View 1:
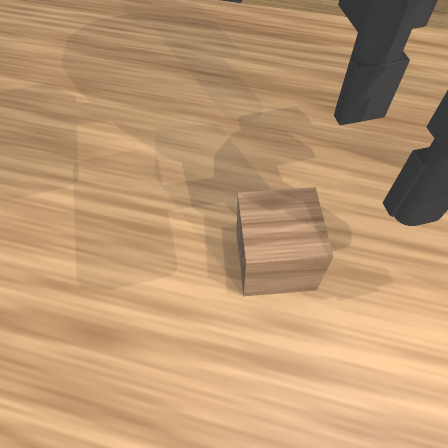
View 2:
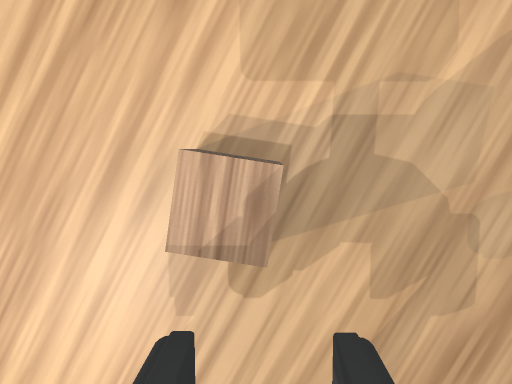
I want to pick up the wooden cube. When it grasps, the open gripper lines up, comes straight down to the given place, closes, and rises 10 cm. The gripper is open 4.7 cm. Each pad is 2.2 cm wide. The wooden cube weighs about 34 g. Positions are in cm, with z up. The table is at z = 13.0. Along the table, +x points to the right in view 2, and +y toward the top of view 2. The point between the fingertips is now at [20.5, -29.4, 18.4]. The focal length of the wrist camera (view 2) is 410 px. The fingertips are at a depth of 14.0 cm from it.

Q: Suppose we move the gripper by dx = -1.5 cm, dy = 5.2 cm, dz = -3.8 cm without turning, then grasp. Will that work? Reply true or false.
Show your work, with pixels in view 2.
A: Open fingertips: [173, 201] and [284, 201]
Their height above the table: 1.5 cm
Way in: clear.
The fingers overlap it by 2.3 cm from their tips.
Width at the pads: 4.2 cm
Once gripped, the pads press on it head-on.
Weight: about 34 g
Center of mass: [228, 202], 0.1 cm horizontally from the middle of where it's gripped
The pads can hold that.
Answer: true
